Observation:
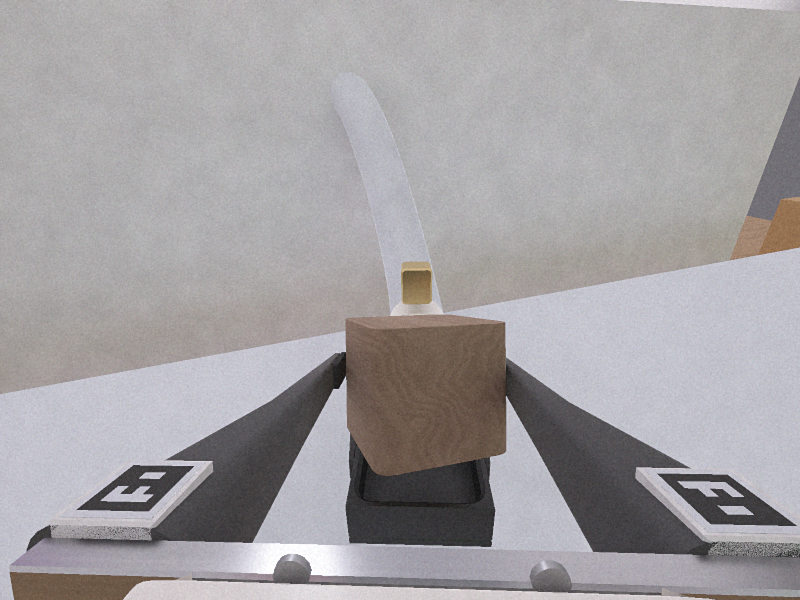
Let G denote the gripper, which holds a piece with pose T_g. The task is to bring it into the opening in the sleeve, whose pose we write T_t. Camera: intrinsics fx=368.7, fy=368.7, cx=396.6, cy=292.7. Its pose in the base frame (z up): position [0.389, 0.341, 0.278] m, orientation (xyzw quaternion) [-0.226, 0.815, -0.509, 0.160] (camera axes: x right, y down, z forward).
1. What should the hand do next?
Tilt the piece's tail end 22° closer to the camera, pivoting on its leading end. Turn it 23° clockwise, as seen from its tail end. Shift the piece 0.07 cm left and 1.92 cm farther from the camera. Then guide it straight in.

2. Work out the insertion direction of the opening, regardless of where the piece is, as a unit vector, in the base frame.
[-0.03, 0.05, -1.00]

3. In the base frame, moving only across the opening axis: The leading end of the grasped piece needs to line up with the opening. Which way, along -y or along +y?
-y

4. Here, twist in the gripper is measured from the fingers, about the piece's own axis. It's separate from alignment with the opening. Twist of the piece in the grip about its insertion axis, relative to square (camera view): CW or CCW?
CCW

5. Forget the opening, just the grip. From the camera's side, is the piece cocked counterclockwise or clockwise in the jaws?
counterclockwise

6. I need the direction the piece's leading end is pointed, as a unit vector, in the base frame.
[-0.21, 0.36, -0.91]

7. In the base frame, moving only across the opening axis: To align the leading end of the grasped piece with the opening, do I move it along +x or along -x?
+x

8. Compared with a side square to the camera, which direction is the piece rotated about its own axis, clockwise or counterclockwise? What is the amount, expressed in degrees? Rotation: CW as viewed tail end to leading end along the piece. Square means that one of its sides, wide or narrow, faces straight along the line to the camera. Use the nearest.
23° counterclockwise

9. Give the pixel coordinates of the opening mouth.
(418,449)

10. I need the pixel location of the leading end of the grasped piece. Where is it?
(420,436)

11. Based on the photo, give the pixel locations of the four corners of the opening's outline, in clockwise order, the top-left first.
(370,411), (466,412), (483,500), (356,497)

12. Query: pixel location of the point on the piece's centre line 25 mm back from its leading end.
(419,380)

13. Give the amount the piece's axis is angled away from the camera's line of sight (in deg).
68

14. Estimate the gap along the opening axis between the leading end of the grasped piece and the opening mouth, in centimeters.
2.71

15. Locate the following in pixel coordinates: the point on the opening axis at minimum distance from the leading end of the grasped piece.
(418,407)

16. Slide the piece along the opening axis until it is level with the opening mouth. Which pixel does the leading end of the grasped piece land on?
(420,481)
